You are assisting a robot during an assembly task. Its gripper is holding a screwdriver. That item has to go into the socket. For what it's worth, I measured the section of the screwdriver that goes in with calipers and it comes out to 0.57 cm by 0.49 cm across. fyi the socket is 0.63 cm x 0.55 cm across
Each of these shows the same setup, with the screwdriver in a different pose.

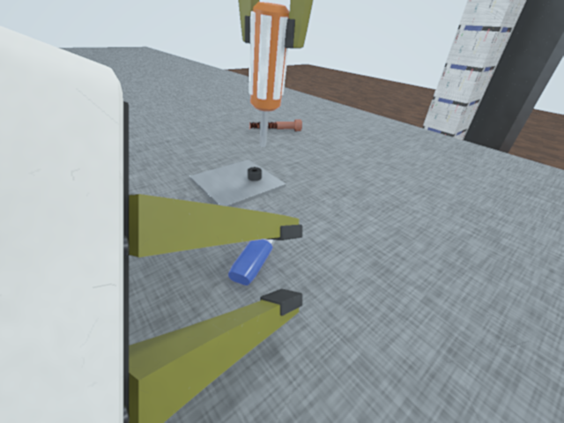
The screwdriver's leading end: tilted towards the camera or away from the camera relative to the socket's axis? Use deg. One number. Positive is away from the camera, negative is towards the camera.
+6

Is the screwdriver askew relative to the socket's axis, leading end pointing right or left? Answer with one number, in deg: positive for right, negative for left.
-3

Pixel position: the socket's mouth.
(254, 169)

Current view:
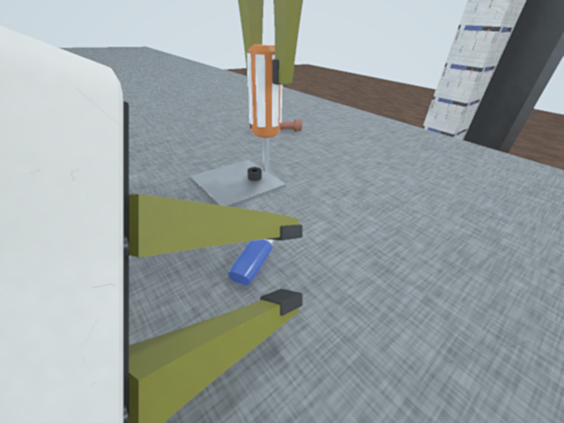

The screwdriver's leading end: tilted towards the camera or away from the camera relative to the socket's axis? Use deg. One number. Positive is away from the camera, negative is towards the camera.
-2

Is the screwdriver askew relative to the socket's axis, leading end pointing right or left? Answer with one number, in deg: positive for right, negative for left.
+1

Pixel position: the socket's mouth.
(254, 169)

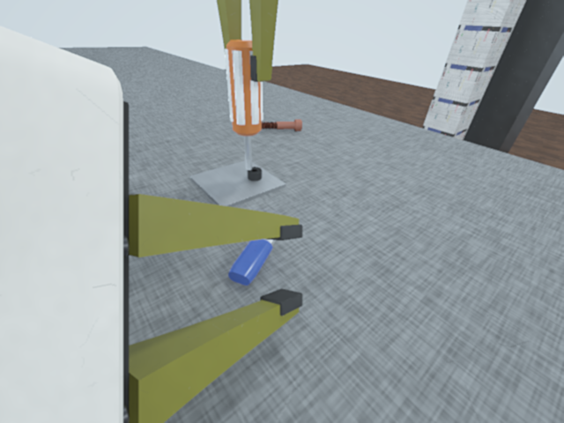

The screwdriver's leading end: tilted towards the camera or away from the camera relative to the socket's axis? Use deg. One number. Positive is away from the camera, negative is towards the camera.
0

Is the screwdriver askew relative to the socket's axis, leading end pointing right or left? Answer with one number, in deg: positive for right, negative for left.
+1

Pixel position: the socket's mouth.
(254, 169)

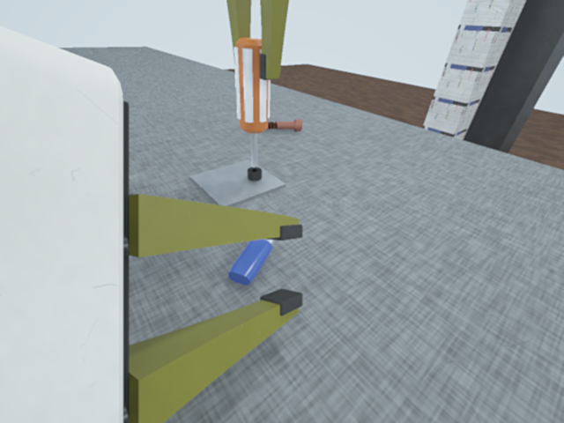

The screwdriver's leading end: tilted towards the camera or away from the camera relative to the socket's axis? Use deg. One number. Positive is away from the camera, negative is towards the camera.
0

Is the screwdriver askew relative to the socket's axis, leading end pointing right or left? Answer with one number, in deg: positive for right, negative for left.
0

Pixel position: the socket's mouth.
(254, 169)

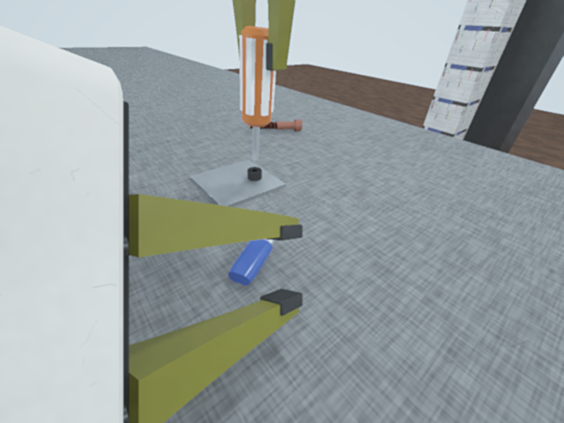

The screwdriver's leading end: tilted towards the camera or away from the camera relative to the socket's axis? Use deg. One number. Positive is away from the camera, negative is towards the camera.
+3

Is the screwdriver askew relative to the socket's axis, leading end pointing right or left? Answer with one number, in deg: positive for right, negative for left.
-2

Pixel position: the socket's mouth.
(254, 169)

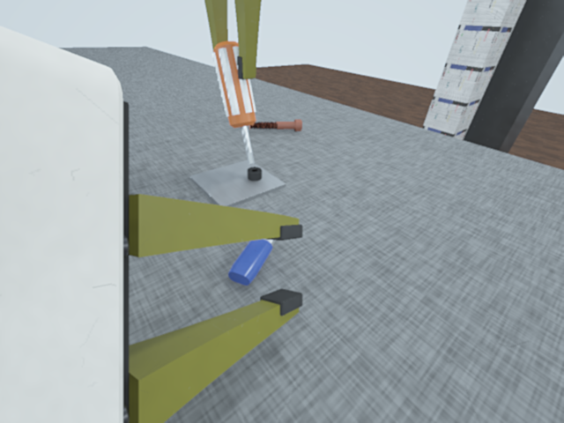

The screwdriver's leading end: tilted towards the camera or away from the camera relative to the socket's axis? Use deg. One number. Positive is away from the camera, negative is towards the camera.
-18

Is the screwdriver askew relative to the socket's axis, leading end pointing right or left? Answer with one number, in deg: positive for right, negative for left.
+11

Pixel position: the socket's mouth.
(254, 169)

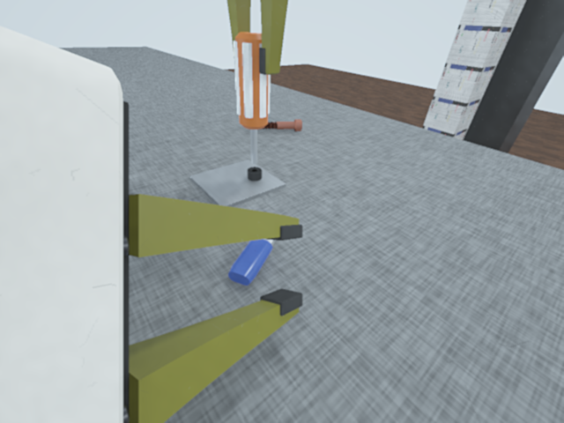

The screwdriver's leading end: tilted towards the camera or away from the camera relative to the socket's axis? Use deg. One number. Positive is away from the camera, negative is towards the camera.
0

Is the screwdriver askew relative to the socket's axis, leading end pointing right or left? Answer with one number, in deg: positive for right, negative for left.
0

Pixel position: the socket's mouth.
(254, 169)

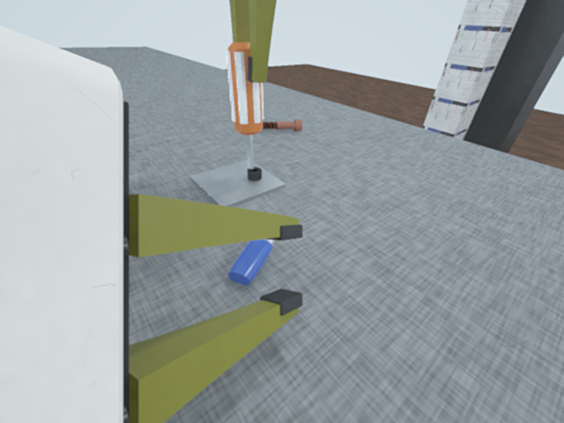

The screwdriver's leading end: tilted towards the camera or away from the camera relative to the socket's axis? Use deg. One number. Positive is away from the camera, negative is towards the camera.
-2

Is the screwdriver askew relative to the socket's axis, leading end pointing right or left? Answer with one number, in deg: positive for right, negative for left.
+2

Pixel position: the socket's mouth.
(254, 169)
